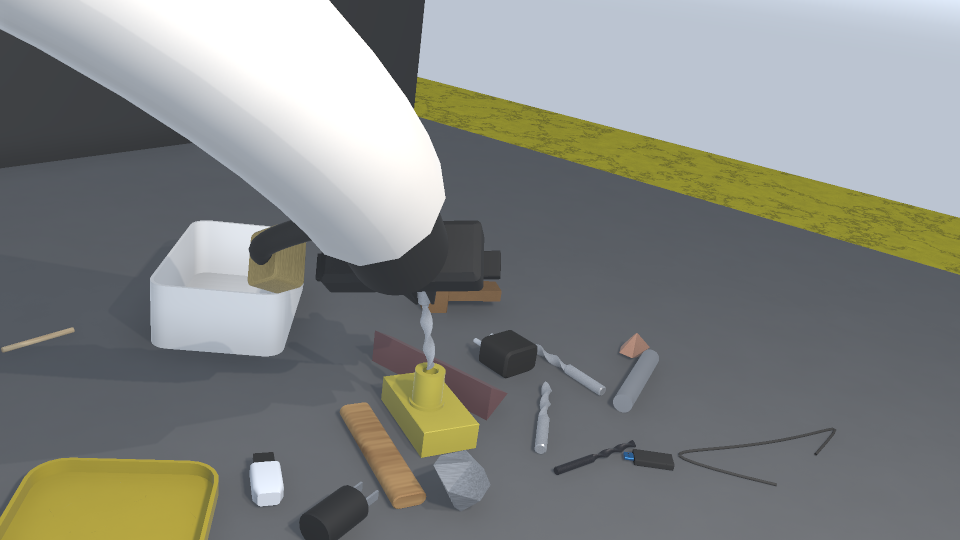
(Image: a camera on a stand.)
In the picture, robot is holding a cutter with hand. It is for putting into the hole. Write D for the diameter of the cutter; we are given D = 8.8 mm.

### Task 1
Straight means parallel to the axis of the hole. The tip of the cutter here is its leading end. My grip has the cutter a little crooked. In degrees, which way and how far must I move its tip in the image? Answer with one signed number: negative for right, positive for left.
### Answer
10°

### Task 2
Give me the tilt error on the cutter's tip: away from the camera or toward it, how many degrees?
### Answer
Away from the camera, 5°

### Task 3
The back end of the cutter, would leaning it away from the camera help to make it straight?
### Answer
Yes

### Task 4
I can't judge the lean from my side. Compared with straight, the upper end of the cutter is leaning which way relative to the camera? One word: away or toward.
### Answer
toward
